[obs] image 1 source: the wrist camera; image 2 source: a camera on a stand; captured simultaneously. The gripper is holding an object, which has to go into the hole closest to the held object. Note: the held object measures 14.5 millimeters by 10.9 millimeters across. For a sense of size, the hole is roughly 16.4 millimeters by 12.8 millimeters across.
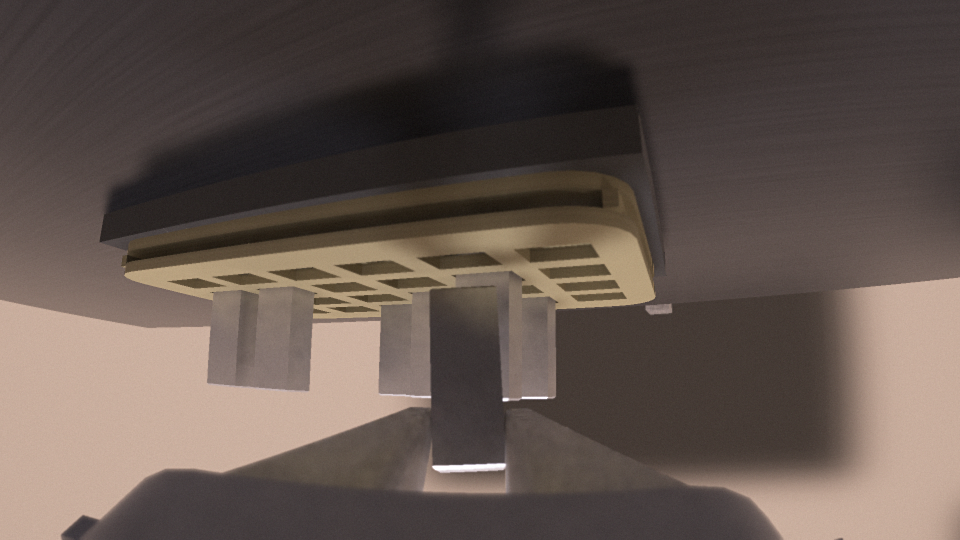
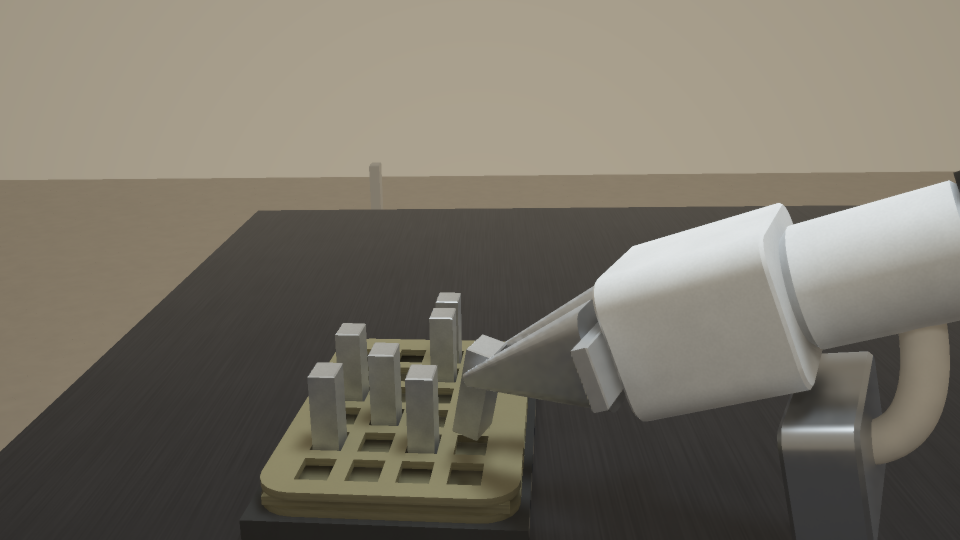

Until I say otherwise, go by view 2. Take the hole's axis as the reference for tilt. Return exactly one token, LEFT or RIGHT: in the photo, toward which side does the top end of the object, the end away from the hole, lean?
RIGHT

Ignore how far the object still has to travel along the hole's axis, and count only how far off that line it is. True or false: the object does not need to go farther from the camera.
False

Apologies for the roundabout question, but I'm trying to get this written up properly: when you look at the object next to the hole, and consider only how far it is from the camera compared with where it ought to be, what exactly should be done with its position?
Move it farther from the camera

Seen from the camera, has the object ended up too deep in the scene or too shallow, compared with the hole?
Too shallow

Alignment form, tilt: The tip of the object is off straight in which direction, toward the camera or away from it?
The tip is off straight by 8° away from the camera.

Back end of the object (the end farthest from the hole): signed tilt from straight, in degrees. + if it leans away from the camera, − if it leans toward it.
-8°

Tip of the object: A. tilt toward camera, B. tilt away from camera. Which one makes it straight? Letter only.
A

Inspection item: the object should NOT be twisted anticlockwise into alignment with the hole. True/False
False

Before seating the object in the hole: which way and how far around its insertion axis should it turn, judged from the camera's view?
counterclockwise 20°

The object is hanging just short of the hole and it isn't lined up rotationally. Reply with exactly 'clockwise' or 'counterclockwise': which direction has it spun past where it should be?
clockwise
